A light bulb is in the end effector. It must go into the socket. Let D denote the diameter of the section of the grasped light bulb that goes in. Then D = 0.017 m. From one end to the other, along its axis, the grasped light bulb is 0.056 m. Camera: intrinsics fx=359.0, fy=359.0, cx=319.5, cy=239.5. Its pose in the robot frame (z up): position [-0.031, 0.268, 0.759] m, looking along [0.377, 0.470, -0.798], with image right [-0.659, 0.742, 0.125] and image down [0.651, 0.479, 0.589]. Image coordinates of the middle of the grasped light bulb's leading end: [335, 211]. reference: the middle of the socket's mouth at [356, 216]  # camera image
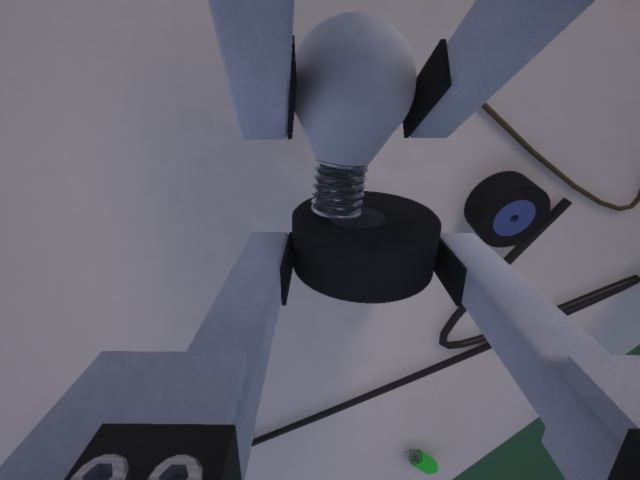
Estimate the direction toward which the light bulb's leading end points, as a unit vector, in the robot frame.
[0.81, 0.55, 0.21]
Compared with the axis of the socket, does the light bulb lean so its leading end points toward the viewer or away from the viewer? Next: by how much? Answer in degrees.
Toward, 4°
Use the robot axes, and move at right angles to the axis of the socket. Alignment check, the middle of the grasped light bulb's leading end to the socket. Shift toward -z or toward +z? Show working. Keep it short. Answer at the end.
Move to the right ≈ 6.9 mm, along [-0.65, 0.73, 0.21]
Move away from the viewer ≈ -1.1 mm, along [-0.01, 0.27, -0.96]
z: 6.9 × 0.21 + -1.1 × -0.96 = 2.5 mm
Answer: +z
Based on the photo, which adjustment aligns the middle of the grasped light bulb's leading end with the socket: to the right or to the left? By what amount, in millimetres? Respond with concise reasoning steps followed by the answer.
Leading end at [335, 211], socket at [356, 216]
Gap along the axis ≈ 1.0 mm
Pushed straight in, it lands at [335, 214]
Its miss has a component of 21.1 px to the left
Scale that way ≈ 3.07 px/mm
Offset = 21.1 / 3.07 = 6.9 mm
Answer: Right, 6.9 mm
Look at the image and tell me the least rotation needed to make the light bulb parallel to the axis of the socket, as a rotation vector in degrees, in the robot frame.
[-2, 1, 5]
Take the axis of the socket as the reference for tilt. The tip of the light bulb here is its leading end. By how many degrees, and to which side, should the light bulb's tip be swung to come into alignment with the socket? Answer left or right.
5 degrees, right
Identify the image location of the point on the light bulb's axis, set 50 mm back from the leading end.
[357, 38]
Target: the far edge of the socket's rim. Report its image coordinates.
[356, 206]
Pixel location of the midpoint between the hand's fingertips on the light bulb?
[347, 120]
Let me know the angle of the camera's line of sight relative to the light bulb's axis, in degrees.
72°
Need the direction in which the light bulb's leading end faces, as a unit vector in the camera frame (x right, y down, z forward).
[-0.10, 0.91, 0.39]
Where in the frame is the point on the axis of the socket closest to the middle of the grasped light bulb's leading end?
[356, 213]
